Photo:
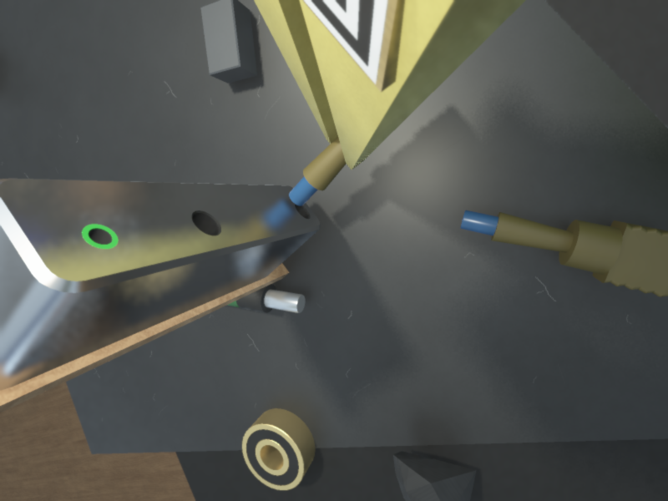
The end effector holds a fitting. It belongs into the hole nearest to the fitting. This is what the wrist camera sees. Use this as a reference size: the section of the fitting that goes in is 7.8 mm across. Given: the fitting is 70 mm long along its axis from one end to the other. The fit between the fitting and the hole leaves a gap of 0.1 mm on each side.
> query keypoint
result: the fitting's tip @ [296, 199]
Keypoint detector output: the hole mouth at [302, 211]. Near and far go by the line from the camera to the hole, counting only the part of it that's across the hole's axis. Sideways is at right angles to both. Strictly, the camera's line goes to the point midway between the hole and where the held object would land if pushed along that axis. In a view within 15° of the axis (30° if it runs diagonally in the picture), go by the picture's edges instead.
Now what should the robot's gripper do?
Swing the fitting's back end 7.9° away from the camera, pivoting on its tip. Move the fitting 6 mm down in the image and 1 mm away from the camera. Then slide it straight in.
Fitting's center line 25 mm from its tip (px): [334, 158]
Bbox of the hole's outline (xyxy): [295, 203, 309, 218]
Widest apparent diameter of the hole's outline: 19 px
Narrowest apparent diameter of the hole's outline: 7 px
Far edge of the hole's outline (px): [305, 208]
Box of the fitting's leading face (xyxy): [288, 191, 303, 206]
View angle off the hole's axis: 67.2°
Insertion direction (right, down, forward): [-0.71, 0.60, 0.37]
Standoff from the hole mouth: 2 mm
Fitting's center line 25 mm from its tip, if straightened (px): [337, 158]
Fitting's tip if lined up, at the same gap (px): [305, 208]
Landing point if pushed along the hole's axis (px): [293, 202]
